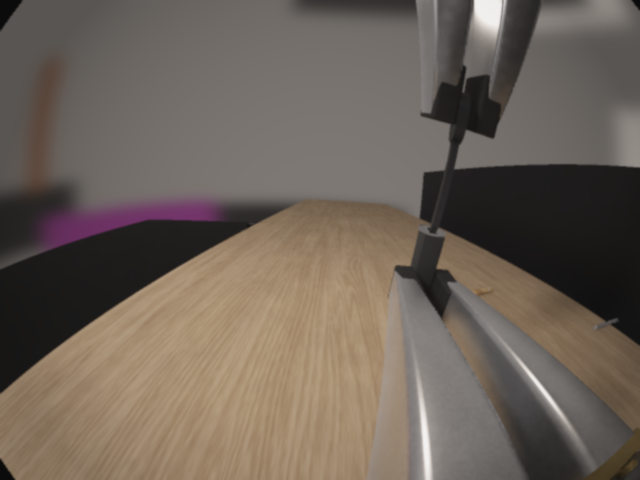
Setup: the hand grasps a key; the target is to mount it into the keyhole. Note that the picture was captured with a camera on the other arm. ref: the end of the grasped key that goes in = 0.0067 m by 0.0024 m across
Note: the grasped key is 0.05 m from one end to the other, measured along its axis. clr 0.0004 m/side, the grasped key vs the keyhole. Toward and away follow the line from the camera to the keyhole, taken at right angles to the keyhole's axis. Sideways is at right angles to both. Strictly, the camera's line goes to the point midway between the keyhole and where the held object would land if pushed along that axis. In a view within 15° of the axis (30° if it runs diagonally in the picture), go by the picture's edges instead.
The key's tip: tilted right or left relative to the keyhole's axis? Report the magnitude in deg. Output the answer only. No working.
Left, 3 degrees
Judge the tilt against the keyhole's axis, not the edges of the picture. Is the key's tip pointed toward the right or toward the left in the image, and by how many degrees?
Toward the left, 3°
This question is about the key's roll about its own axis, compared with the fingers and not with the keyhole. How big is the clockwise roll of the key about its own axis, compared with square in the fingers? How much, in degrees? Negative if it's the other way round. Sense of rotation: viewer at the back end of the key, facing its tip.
14
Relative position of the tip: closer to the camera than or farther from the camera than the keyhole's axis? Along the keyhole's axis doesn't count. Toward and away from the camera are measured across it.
Closer
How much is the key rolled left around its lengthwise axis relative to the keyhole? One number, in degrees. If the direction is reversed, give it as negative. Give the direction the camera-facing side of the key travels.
9
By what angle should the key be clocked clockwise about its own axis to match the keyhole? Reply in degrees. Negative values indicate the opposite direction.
-9
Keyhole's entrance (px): [431, 230]
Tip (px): [432, 231]
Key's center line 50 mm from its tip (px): [462, 94]
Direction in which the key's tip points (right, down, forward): [-0.14, 0.90, 0.42]
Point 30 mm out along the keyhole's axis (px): [445, 160]
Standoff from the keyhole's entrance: 0.44 cm
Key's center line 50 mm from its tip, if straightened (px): [454, 91]
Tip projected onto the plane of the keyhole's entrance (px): [430, 242]
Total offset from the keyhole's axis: 1.47 cm
